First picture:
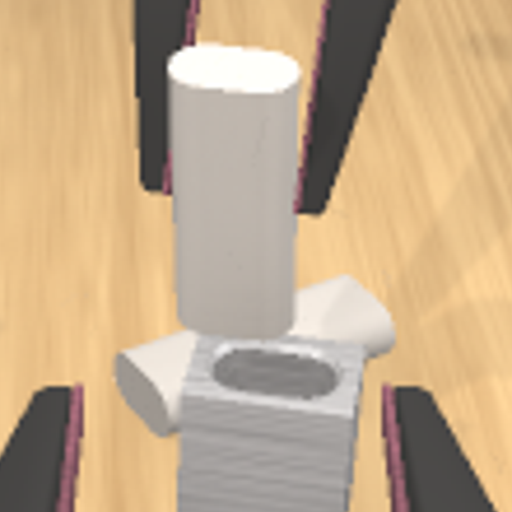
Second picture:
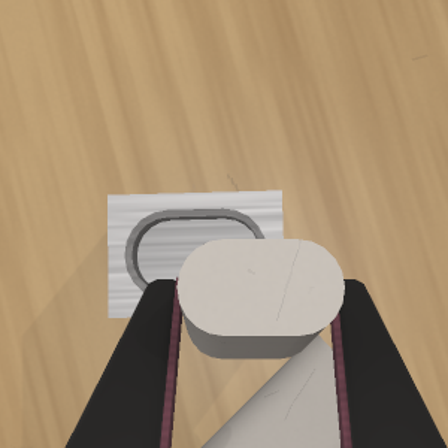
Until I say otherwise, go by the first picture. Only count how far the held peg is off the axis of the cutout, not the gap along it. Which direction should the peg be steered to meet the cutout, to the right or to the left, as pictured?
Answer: It should be steered to the right.
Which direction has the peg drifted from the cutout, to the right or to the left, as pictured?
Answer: It has drifted to the left.
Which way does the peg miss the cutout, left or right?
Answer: left
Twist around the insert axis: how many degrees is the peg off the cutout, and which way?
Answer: 2°, clockwise
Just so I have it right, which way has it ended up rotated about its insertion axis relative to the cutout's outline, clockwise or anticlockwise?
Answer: Clockwise
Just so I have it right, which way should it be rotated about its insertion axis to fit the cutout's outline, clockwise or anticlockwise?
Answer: Anticlockwise
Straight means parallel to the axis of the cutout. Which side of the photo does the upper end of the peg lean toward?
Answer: The left.
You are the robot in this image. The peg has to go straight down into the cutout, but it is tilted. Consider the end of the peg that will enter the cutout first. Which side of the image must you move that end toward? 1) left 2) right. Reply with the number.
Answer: 1
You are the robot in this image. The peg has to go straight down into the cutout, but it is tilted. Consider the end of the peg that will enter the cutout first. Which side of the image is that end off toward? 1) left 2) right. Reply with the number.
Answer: 2
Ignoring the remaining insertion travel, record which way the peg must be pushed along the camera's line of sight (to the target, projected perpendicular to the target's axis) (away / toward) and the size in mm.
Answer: Toward, 11 mm
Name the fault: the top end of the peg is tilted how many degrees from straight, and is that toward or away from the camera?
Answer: 5 degrees toward the camera
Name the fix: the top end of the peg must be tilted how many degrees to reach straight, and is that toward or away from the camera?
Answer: 5 degrees away from the camera
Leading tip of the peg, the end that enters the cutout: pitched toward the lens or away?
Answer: Away
